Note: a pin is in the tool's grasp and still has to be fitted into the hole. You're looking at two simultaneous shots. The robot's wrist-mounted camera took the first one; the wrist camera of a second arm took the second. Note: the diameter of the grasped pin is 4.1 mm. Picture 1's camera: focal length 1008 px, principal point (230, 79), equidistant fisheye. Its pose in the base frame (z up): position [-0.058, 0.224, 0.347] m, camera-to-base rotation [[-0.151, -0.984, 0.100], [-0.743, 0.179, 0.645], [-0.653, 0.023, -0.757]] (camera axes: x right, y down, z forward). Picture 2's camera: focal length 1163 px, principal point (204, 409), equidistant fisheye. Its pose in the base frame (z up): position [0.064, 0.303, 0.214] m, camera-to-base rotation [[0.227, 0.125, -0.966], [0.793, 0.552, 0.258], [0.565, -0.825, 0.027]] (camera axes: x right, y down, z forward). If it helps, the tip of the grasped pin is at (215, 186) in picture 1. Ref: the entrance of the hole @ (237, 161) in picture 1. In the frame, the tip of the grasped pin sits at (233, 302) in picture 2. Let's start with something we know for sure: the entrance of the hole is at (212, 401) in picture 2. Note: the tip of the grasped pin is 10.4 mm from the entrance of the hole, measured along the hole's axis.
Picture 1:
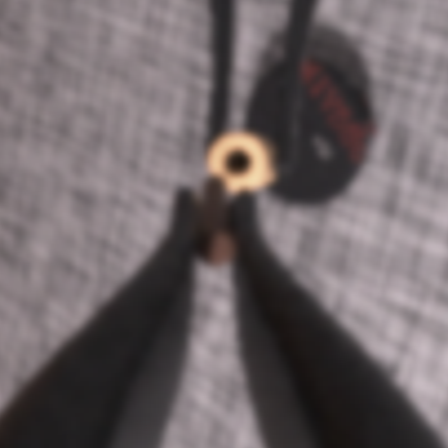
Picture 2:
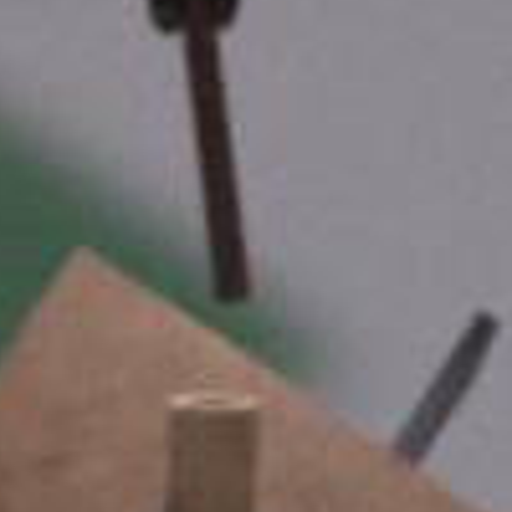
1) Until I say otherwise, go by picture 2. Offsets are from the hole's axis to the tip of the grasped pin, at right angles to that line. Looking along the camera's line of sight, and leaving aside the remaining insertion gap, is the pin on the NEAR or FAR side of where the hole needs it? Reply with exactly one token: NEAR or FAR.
FAR
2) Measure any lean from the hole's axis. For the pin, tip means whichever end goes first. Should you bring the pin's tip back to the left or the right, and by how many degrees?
The left, 8°
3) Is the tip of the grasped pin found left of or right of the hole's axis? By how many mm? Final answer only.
2.0 mm right
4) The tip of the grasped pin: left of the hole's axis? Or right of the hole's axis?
right
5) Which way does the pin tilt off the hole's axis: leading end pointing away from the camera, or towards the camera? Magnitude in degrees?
6 deg towards
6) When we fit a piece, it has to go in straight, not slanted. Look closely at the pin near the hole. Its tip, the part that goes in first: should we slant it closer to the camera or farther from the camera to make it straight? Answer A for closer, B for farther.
B
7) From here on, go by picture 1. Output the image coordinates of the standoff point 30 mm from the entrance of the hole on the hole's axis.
(212, 160)
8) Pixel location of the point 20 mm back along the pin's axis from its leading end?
(215, 206)
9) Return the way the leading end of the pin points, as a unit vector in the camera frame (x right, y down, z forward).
[-0.01, -0.03, 1.00]
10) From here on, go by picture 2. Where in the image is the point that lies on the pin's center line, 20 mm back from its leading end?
(211, 122)
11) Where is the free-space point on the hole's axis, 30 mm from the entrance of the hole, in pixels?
(219, 115)
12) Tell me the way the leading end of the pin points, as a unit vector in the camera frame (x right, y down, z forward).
[0.12, 0.99, 0.02]
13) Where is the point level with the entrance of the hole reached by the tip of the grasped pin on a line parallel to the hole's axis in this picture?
(231, 397)
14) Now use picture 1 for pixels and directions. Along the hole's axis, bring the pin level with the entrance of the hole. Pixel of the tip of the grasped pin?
(223, 185)
